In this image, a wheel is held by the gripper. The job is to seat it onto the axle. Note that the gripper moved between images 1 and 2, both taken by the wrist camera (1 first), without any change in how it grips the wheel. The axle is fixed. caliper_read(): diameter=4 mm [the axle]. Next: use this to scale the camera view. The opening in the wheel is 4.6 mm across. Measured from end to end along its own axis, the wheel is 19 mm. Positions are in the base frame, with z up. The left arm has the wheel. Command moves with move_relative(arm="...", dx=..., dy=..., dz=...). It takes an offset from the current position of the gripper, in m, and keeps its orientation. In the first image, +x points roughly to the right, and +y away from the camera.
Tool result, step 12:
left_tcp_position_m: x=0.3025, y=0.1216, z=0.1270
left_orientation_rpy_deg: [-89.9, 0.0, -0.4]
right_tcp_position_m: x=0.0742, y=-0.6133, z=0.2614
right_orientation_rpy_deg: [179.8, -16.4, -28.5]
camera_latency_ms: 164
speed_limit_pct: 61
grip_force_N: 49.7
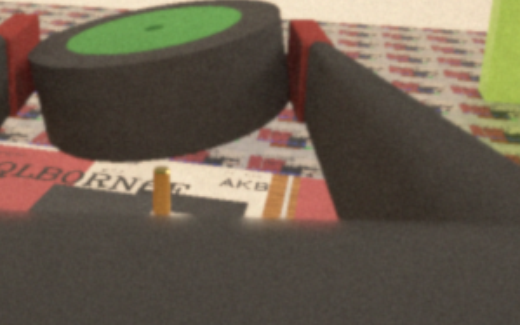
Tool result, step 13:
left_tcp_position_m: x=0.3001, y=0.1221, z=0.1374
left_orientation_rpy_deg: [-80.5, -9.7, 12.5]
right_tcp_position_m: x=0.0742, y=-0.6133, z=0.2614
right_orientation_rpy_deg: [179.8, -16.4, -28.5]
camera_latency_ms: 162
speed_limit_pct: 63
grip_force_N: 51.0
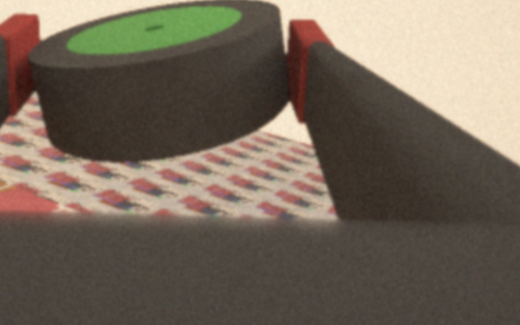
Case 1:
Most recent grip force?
51.0 N
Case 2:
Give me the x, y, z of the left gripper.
x=0.3001, y=0.1221, z=0.1374
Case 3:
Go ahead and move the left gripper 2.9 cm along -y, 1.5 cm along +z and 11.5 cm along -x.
move_relative(arm="left", dx=-0.1150, dy=-0.0290, dz=0.0150)
